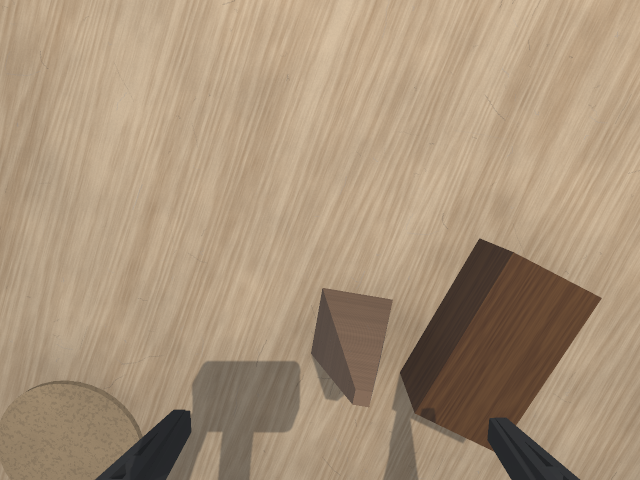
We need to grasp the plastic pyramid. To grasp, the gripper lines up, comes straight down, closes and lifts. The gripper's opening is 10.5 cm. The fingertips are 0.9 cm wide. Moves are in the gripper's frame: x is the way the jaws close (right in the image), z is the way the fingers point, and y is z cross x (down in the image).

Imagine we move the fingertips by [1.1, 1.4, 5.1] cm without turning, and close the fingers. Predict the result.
It's held firmly, and lifts cleanly.
